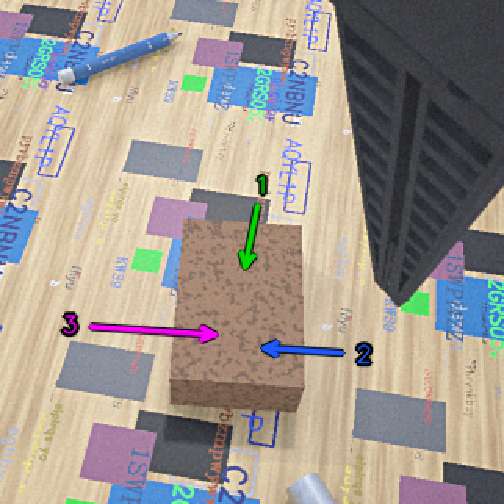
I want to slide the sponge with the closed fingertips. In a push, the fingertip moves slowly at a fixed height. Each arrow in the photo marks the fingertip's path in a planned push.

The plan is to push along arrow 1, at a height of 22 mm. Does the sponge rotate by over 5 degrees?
No
